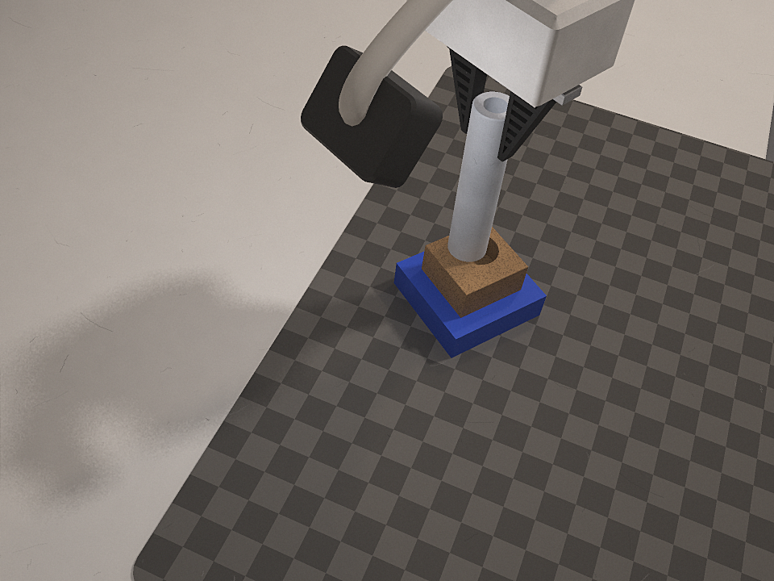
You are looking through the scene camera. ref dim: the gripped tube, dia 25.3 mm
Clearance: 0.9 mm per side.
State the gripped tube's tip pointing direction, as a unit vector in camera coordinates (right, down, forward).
[-0.06, 0.64, 0.77]

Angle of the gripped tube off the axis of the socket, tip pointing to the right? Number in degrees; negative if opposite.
0.9

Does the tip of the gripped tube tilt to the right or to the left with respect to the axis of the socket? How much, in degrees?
Right, 0.9°

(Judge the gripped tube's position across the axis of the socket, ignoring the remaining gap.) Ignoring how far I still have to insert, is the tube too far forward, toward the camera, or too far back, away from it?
It's too far forward.

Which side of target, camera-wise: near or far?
Near.

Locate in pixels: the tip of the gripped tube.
(467, 247)

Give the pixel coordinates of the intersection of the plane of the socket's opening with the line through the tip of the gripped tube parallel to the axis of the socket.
(466, 248)

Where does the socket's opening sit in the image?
(478, 248)

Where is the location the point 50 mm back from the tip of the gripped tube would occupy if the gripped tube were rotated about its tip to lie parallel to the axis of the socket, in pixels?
(479, 191)

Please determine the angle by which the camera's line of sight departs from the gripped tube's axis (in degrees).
43.4°

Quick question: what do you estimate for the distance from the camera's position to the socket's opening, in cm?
52.9 cm

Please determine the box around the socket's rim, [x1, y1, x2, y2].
[457, 233, 498, 264]

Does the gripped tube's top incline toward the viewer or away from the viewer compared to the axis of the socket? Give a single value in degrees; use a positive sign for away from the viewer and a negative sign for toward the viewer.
0.8

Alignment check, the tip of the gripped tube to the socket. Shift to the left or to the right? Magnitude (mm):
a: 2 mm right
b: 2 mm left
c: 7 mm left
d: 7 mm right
d

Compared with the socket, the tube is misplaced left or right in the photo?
Left

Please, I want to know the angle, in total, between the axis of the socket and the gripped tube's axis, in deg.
1.2°
